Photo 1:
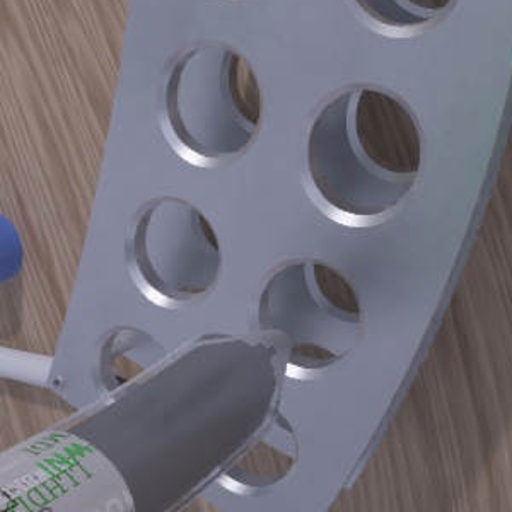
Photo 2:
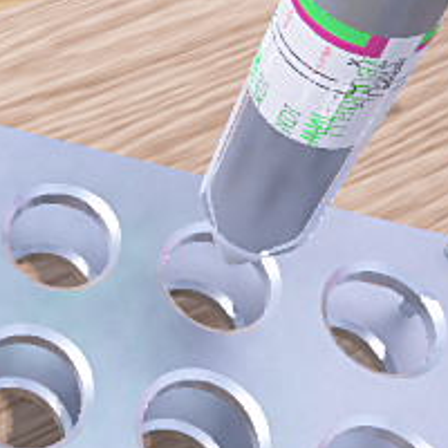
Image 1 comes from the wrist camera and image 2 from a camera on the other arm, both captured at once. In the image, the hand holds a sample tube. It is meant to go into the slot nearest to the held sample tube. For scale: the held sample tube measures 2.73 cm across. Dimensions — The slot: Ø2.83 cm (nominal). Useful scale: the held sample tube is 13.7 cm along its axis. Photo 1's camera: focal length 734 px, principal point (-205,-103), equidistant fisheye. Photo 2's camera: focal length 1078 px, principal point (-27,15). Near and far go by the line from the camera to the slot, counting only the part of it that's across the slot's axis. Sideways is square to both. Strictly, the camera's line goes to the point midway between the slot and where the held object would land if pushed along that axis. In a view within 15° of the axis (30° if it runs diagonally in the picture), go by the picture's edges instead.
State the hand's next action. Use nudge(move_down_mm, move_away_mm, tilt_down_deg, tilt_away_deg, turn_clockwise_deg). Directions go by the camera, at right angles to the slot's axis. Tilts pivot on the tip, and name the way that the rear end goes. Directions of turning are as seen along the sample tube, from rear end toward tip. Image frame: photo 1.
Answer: nudge(0.3, -0.3, 0, 0, 0)
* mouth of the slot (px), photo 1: (304,320)
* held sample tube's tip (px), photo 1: (278,343)
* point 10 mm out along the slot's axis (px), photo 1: (285,338)
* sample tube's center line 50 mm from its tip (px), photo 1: (143,452)
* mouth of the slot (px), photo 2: (219,275)
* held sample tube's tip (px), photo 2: (232,253)
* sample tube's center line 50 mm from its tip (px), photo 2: (289,142)
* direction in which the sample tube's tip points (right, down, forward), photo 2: [-0.07, 0.65, 0.76]
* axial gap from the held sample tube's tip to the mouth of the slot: 12.9 mm
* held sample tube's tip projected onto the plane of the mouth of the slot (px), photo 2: (220,277)
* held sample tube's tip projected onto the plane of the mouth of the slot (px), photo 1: (302,320)
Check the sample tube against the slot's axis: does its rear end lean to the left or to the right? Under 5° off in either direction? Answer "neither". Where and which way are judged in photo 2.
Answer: neither
